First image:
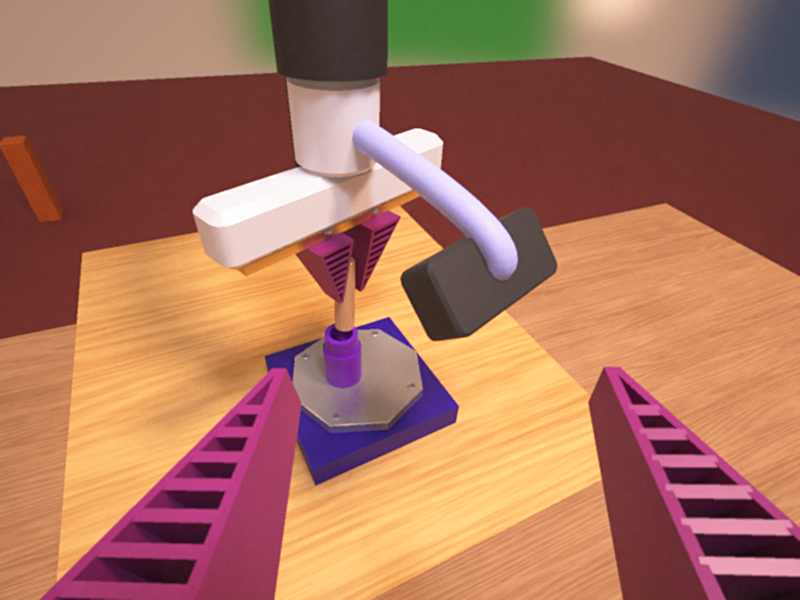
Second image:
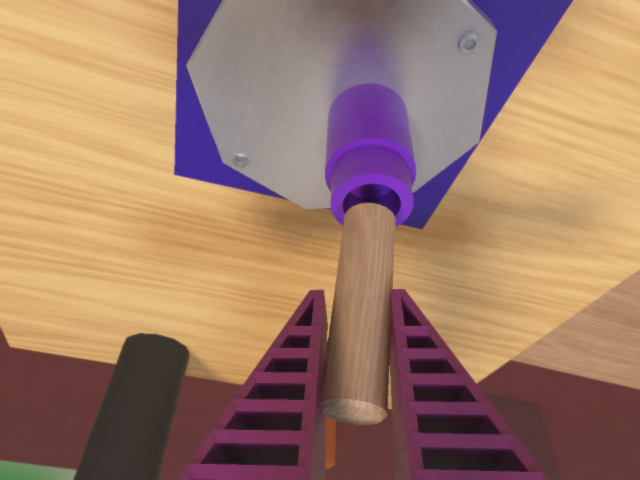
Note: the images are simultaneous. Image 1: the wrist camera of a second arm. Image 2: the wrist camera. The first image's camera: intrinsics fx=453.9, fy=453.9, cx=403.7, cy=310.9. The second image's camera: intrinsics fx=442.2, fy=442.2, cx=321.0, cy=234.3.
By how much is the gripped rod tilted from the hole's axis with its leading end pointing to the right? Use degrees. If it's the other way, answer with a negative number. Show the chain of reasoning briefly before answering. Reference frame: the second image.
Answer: Leading end at (370, 217)
30 mm back along its center line: (360, 322)
If it were straight, that would be at (374, 319)
The difference has a component of 14.3 px to the left
At about 4.68 px/mm, that's 14.3 / 4.68 = 3.1 mm
Its back end leans asin(3.1 / 30) = 6° that way, so its leading end points to the right
Answer: 6
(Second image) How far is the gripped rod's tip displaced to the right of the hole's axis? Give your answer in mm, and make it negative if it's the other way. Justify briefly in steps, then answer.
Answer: Leading end at (370, 217), hole at (371, 205)
Gap along the axis ≈ 7.8 mm
Pushed straight in, it lands at (369, 196)
Its miss has a component of 2.2 px to the left
Scale that way ≈ 3.7 px/mm
Offset = 2.2 / 3.7 = 0.6 mm
Answer: -0.6
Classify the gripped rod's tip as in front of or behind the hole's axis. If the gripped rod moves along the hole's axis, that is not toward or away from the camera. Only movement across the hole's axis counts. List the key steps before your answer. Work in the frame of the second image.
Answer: The second image: leading end at (370, 217), hole at (371, 205)
The first image: leading end at (344, 326), hole at (341, 333)
Let g be the gap along the axis, d the offset away from the second image's camera, and s the offset to the right in the second image
s ≈ -0.6 mm
In the second image it looks 3.1 mm out along the axis: 0.7 g + 0.71 d = 3.1
In the first image it looks 2.6 mm across the axis (right is positive): -0.67 d - 0.74 s = 2.6
Solving: g = 7.7 mm, d = -3.2 mm
Answer: in front
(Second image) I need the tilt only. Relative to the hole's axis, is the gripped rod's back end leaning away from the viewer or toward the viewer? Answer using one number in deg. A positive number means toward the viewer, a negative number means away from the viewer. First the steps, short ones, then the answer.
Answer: If it were straight, the gripped rod would be seen about 46° from end-on
It's seen about 49° from end-on
Its back end leans 49 - 46 = 3° away from the viewer, so its leading end points toward the viewer
Answer: -3
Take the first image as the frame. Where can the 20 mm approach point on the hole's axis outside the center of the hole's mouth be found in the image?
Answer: (339, 310)
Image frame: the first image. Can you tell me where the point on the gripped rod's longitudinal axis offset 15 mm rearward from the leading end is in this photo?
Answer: (344, 307)
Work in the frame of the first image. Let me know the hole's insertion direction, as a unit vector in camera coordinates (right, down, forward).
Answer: [-0.04, 0.77, 0.64]
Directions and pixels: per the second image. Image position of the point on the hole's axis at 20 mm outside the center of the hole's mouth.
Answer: (374, 262)
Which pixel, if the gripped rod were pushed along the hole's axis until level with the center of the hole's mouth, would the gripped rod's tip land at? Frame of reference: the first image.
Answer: (345, 334)
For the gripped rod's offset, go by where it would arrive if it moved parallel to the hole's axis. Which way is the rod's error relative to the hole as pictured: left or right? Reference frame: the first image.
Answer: Right
